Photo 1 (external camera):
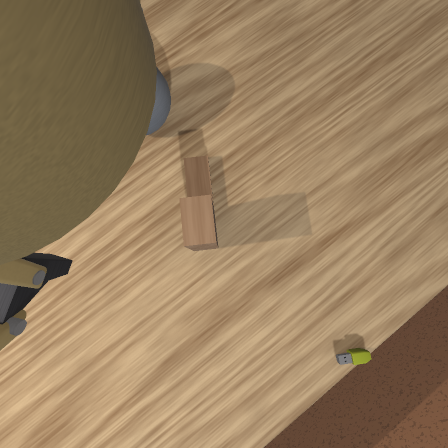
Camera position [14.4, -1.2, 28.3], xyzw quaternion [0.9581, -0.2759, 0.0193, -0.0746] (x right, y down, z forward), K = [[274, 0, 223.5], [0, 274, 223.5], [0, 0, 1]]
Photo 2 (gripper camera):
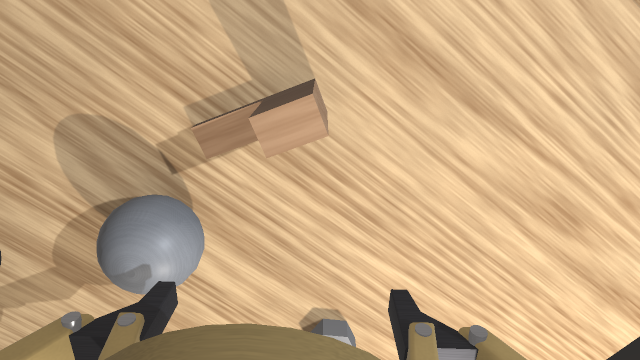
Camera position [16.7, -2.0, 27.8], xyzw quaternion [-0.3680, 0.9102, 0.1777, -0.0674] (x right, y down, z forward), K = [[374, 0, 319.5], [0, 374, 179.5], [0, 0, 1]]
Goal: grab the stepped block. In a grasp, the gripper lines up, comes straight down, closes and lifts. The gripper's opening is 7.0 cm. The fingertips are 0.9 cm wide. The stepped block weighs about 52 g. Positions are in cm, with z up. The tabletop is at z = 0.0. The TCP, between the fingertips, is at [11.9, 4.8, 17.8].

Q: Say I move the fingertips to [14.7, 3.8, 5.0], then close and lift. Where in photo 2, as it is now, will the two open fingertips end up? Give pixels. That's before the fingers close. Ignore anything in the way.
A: [224, 124] and [337, 128]

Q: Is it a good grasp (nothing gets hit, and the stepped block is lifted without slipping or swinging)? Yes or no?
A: Yes
